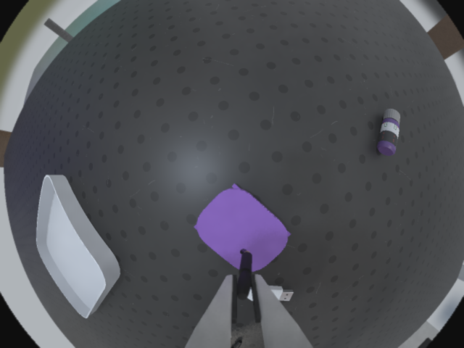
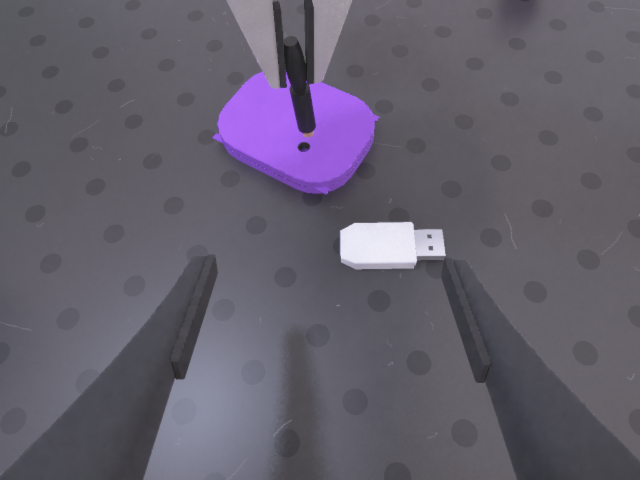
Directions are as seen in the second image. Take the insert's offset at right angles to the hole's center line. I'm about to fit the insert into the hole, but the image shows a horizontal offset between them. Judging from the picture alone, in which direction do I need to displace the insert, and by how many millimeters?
Left, 3 mm.
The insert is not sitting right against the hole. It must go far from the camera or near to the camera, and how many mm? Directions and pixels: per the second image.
Near to the camera, by 2 mm.
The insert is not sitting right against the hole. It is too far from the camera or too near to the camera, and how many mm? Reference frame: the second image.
Too far from the camera, by 2 mm.
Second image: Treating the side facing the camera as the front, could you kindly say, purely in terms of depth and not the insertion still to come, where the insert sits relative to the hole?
Behind it
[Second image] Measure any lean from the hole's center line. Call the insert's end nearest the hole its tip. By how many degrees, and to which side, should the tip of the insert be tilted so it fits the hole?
3° to the left
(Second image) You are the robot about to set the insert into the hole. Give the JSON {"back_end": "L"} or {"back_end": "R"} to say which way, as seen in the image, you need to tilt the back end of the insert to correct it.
{"back_end": "R"}
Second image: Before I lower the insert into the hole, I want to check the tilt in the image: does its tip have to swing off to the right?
No
